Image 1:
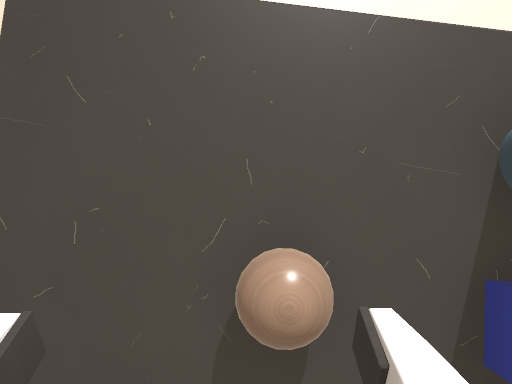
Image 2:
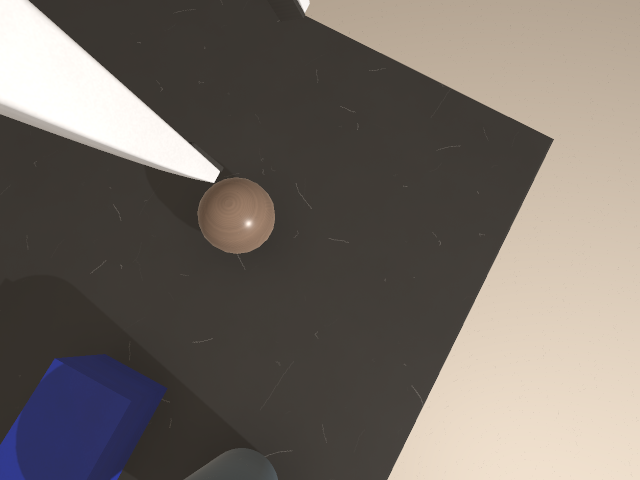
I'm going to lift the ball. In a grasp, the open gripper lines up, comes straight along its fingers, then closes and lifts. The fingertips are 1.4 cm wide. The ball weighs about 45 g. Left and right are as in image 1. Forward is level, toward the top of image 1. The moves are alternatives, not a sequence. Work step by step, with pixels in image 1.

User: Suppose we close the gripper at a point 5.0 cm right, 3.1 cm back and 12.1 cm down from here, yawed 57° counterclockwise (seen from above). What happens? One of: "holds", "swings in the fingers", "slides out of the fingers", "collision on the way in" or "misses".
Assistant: Open fingertips: [280, 377] and [352, 258]
Their height above the table: 1.8 cm
Way in: clear.
The fingers overlap it by 1.5 cm from their tips.
They meet a corner or a slope.
That's too steep for friction to hold.
Answer: slides out of the fingers

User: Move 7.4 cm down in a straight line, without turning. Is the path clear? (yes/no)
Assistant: Path of the gripper's tip: [198, 328] to [221, 275]
Height above the table: 13.9 cm to 6.5 cm
Nothing is in the way.
Answer: yes

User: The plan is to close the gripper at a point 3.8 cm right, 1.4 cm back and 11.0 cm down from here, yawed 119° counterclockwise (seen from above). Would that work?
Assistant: Open fingertips: [260, 226] and [333, 353]
Their height above the table: 2.9 cm
Way in: clear.
The fingers overlap it by 2.0 cm from their tips.
Width at the pads: 4.9 cm
Once gripped, the pads press on it about 15° from head-on.
Weight: about 45 g
Center of mass: [284, 297]
The pads can hold that.
Answer: Yes.
